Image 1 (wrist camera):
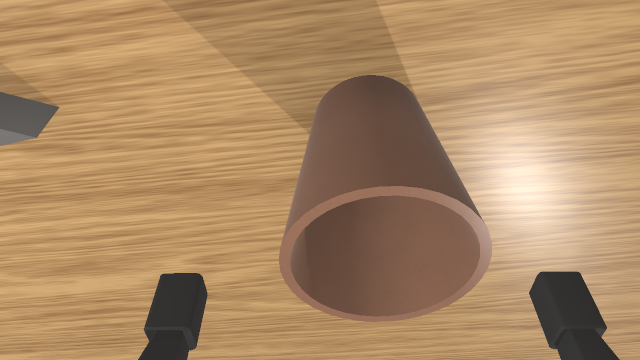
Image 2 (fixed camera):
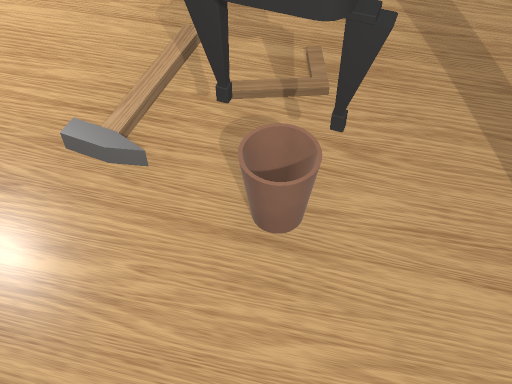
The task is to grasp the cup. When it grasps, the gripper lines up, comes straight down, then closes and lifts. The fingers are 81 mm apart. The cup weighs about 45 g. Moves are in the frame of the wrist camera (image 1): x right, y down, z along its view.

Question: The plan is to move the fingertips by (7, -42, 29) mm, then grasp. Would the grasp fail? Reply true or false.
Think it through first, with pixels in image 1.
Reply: Open fingertips: (249, 129) and (511, 126)
Their height above the table: 49 mm
Way in: clear.
The fingers overlap it by 28 mm from their tips.
They meet a corner or a slope.
That's too steep for friction to hold.
Answer: true

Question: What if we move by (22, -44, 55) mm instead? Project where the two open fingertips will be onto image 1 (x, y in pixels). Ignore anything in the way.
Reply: (303, 131) and (527, 129)
